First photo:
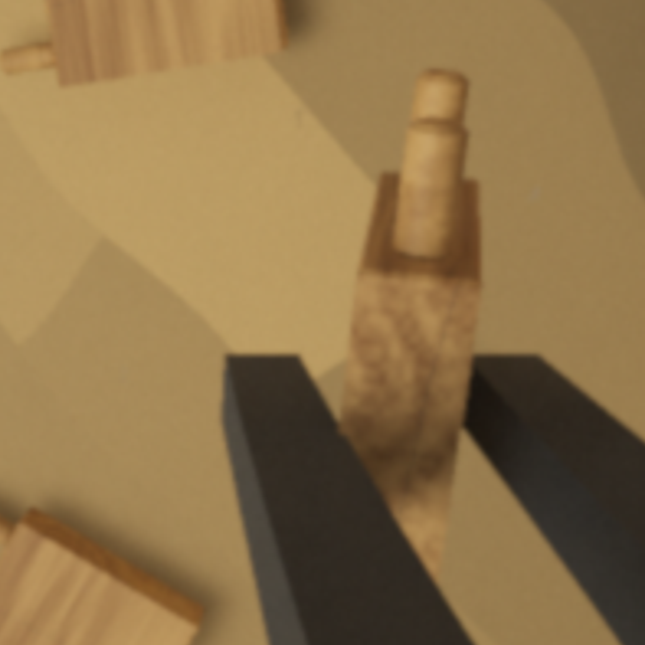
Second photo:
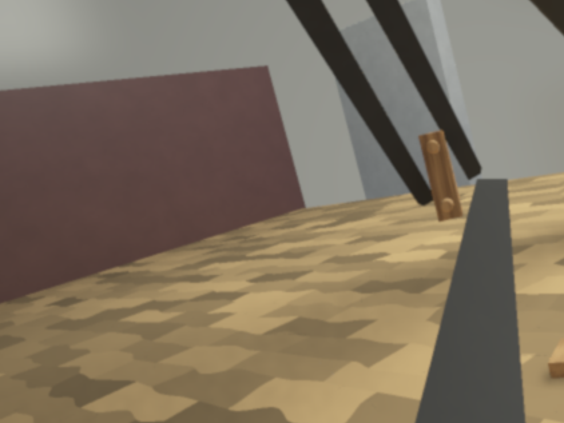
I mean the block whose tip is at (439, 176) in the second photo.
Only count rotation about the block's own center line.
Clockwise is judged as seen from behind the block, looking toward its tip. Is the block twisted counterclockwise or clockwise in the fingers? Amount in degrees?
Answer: counterclockwise, 16°
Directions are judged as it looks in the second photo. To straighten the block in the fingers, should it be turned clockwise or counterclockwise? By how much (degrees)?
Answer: counterclockwise, 16°
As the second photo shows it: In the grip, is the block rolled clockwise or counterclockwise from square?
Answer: clockwise
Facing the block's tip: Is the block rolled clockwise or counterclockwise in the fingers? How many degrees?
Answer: clockwise, 16°
